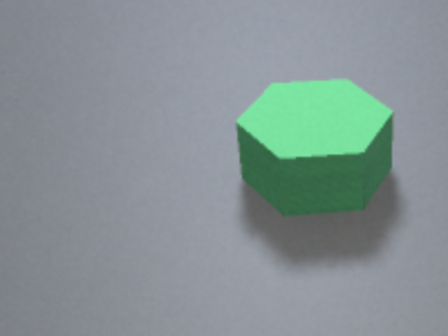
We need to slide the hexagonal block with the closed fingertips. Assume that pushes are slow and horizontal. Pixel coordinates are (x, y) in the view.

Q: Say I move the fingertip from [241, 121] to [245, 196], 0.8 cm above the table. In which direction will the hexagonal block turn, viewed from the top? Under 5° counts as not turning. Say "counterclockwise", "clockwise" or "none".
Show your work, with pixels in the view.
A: In the view, it goes mostly down.
The center of mass is at [316, 145]. Projected to the push's height, it's at [317, 155].
The push's line passes left of the center of mass.
Pushing down, left of the center of mass, turns it counterclockwise.
Answer: counterclockwise
